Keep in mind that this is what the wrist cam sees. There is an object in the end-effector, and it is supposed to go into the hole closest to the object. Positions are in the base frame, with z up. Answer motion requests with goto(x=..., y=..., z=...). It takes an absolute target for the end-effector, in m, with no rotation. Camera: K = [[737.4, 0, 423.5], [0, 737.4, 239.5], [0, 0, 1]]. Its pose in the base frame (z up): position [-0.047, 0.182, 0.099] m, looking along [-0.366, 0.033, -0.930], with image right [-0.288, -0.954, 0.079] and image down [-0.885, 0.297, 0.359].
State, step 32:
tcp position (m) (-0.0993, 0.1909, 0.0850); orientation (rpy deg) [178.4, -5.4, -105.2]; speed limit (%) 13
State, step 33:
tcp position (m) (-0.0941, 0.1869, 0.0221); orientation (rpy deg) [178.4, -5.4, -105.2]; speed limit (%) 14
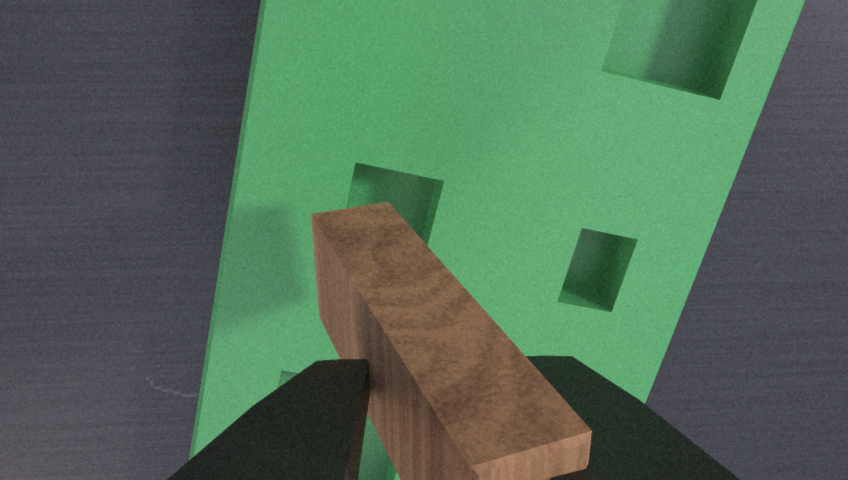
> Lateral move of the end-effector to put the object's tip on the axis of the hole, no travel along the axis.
goto(x=-0.0955, y=0.1814, z=0.0221)
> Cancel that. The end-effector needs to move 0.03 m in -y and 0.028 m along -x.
goto(x=-0.1221, y=0.1569, z=0.0221)
